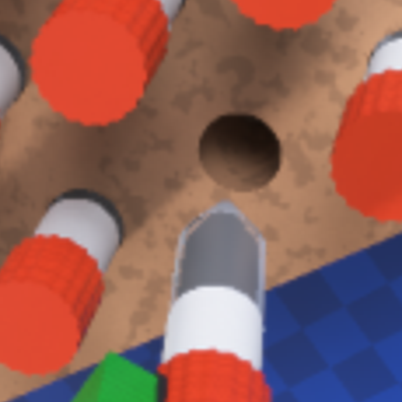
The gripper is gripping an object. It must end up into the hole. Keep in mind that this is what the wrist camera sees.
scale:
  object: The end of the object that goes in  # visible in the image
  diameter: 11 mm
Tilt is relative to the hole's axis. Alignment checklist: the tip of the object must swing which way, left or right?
right
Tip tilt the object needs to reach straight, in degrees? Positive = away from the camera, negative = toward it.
+2°
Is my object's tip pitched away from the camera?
No.
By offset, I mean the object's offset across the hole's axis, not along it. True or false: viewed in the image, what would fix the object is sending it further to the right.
False
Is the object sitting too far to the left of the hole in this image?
No
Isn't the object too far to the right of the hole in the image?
Yes
